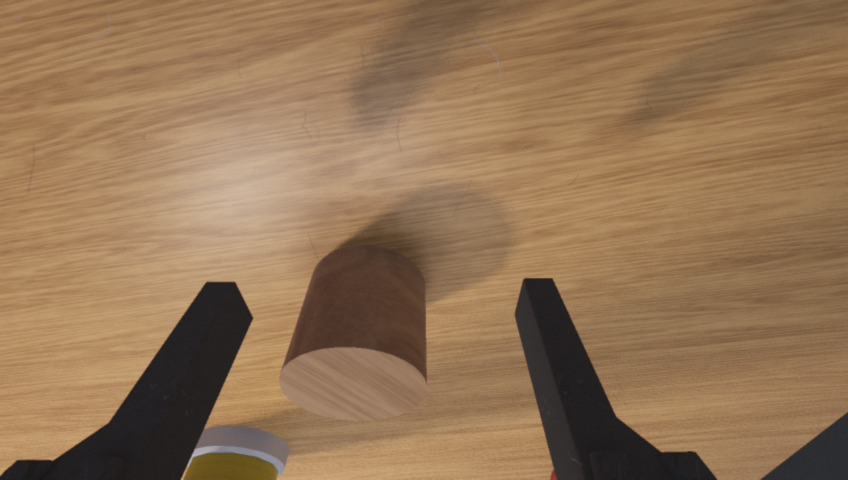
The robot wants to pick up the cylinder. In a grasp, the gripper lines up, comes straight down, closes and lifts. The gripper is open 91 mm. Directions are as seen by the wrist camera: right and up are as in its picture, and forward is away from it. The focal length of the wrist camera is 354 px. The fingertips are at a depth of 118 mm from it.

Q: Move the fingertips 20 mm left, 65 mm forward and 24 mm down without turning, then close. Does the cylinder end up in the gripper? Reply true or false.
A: true

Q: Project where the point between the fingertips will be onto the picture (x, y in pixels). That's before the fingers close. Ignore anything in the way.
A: [357, 324]
